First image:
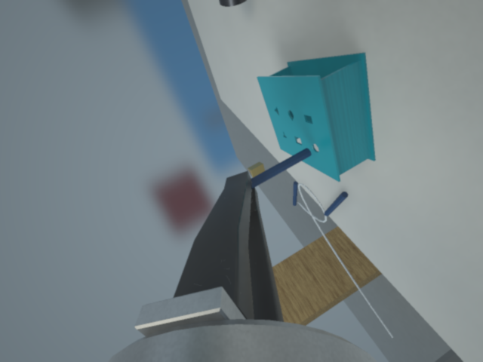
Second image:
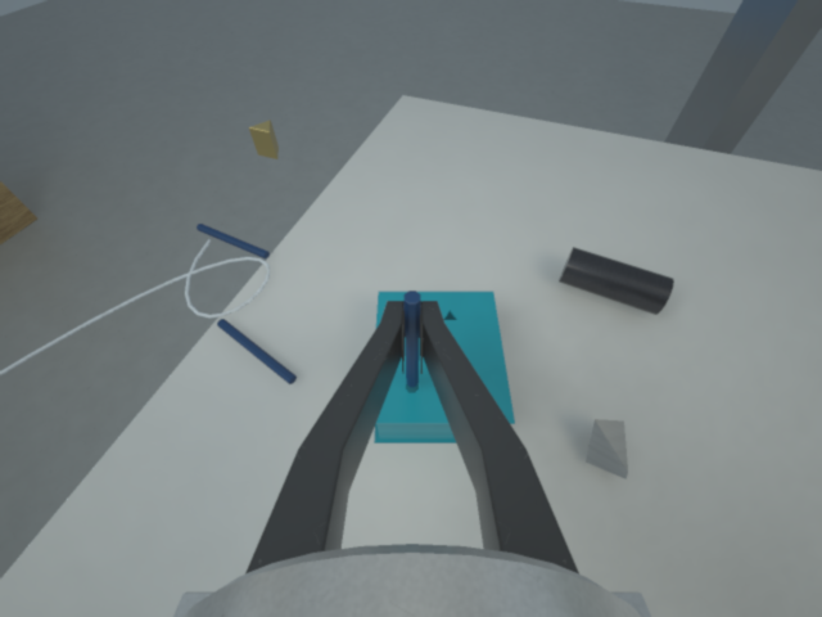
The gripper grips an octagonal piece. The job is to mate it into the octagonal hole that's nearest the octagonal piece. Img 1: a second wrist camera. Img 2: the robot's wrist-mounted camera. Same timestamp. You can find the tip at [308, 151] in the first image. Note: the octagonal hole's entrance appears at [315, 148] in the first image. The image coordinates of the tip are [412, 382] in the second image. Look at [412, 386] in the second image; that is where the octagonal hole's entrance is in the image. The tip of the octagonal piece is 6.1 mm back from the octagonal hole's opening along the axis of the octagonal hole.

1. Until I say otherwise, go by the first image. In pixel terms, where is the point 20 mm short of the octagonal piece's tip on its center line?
[287, 163]
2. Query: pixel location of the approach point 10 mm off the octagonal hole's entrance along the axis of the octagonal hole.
[304, 154]
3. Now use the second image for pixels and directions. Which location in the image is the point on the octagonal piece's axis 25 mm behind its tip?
[412, 360]
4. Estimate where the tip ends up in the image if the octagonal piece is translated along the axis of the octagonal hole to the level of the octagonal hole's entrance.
[412, 386]
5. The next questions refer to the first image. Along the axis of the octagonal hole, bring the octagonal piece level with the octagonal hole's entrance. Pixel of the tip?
[315, 148]
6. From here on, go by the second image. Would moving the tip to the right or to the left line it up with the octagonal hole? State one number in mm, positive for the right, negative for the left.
0.0
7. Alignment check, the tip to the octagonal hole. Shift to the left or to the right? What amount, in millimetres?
0.0 mm
